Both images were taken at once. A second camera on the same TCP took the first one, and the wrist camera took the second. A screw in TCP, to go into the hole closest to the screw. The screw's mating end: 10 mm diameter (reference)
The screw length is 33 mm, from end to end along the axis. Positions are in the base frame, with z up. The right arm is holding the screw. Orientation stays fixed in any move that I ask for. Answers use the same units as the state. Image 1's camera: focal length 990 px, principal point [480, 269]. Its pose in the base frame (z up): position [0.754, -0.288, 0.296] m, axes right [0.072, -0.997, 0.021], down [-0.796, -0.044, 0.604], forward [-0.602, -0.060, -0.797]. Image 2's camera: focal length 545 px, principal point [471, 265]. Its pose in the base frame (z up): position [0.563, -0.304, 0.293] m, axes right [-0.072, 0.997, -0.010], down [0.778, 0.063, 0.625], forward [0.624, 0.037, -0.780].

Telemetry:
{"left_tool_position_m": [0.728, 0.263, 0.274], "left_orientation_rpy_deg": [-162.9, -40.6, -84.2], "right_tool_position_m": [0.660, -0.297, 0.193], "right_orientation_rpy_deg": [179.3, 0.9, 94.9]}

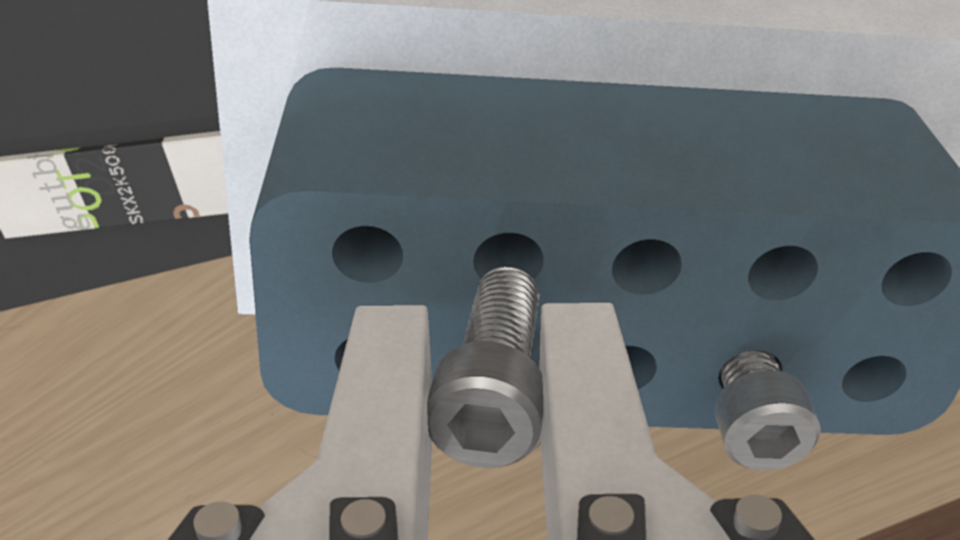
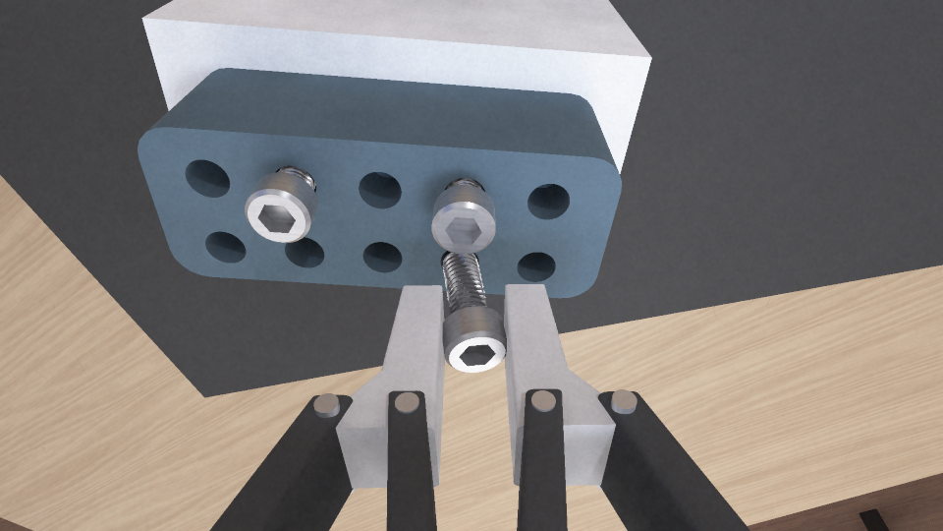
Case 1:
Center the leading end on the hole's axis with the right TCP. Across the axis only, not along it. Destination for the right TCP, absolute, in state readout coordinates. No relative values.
[0.663, -0.297, 0.193]

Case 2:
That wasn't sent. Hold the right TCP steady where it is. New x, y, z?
[0.660, -0.297, 0.193]
